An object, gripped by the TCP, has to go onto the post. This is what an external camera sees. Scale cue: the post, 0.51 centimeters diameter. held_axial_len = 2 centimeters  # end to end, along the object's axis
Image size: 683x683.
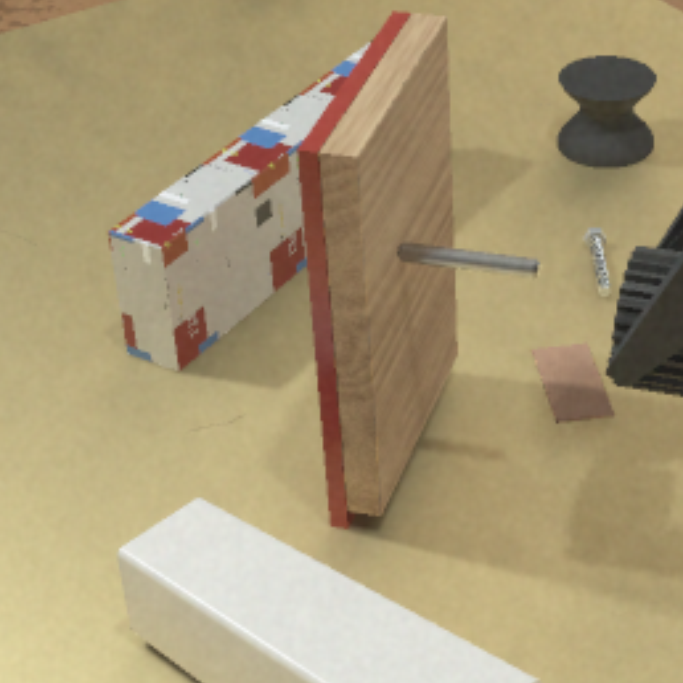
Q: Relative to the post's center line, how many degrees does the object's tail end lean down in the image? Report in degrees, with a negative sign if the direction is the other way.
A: +1
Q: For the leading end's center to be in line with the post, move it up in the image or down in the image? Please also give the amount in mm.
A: 8.5 mm up
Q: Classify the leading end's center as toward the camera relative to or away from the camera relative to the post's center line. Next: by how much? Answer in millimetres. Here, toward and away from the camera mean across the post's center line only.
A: Can't tell exactly from this view: somewhere between 17.0 mm toward and 3.0 mm toward. A closer look or another angle would help.
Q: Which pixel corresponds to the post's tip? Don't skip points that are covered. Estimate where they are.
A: (539, 269)
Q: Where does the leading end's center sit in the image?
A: (627, 315)
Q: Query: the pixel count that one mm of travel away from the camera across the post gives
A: 0.8
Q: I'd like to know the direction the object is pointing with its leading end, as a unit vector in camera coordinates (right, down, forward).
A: [-0.96, -0.17, 0.22]
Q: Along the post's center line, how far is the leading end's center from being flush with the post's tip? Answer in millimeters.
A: 25.2 mm
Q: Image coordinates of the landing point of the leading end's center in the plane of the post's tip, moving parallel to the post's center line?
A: (527, 302)
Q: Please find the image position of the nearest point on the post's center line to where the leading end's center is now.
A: (637, 282)
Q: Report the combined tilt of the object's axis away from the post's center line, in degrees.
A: 2
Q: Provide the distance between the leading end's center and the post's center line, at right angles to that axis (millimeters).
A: 12.8
